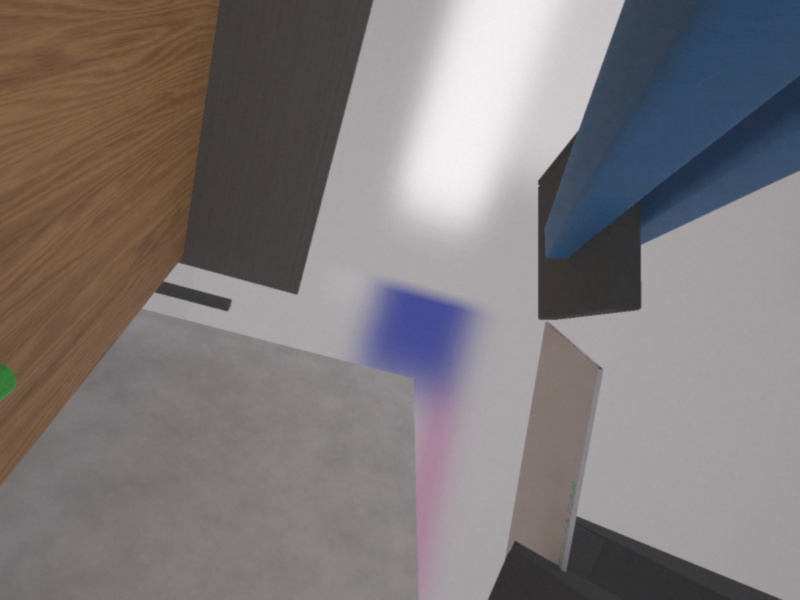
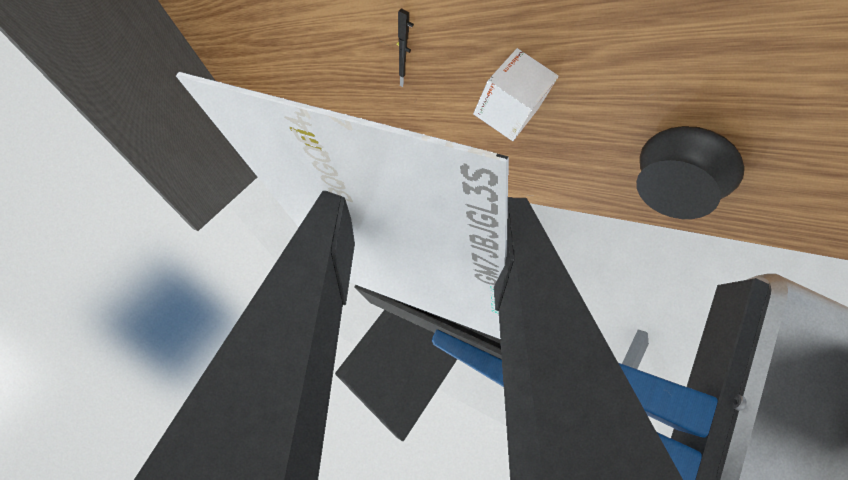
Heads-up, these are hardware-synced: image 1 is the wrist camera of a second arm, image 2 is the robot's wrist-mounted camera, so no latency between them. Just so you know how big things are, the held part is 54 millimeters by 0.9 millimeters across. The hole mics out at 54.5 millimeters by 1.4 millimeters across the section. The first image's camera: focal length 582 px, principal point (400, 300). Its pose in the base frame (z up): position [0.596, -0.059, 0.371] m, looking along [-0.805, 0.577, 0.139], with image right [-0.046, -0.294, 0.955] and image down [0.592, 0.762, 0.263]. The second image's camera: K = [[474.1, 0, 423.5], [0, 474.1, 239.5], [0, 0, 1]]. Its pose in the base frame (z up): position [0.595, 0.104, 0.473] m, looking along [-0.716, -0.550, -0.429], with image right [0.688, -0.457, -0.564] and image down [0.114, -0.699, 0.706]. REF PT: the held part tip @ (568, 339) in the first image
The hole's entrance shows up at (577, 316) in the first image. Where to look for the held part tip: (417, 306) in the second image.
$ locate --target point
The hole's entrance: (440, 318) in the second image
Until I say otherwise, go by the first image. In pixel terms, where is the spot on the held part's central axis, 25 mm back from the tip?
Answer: (550, 445)
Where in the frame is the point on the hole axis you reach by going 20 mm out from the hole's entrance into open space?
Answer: (578, 410)
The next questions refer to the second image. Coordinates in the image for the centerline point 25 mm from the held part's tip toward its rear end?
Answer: (402, 275)
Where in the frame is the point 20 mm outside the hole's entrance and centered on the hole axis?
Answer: (440, 310)
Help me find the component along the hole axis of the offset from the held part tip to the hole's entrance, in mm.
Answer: 5.1
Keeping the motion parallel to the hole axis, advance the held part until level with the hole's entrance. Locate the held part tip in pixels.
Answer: (418, 308)
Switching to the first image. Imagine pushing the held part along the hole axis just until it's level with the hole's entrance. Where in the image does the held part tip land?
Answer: (568, 317)
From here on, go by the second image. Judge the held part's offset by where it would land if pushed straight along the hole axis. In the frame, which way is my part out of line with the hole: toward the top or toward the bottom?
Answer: top
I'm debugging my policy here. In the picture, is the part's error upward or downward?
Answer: Upward
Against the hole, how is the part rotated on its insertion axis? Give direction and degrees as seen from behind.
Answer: Anticlockwise 2°
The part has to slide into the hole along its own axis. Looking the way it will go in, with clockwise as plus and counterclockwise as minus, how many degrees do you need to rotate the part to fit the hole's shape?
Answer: +2°
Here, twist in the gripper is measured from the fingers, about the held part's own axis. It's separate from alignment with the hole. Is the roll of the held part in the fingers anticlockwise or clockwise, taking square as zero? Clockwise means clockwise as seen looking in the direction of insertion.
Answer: clockwise
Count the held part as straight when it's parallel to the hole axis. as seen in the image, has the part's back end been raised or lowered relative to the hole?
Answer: it's been raised.
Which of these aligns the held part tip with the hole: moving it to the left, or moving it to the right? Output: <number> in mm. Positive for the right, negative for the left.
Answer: 6.6
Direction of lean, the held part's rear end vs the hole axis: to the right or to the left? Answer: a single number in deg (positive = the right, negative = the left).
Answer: -7
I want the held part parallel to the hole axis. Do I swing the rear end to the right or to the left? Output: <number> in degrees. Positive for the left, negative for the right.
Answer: -7
